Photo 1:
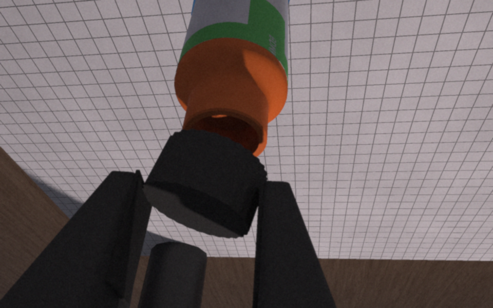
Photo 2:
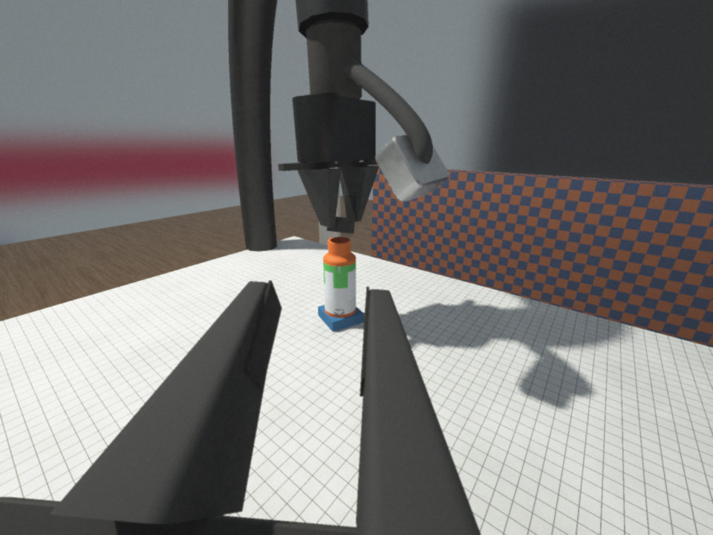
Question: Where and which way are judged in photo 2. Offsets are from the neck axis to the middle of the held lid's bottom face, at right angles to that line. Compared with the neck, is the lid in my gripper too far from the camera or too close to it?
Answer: It's too far from the camera.

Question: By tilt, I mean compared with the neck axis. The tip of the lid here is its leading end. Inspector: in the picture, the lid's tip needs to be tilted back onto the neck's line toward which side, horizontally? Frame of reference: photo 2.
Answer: Right

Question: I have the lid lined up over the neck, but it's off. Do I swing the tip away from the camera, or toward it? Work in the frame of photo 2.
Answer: Away from the camera.

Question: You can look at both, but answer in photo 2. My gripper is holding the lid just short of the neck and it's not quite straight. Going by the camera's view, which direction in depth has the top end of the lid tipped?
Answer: Away from the camera

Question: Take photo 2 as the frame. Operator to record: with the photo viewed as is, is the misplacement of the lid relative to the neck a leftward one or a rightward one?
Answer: Rightward

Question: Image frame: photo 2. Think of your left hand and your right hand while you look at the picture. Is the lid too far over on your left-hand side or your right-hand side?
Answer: It's too far over on the right-hand side.
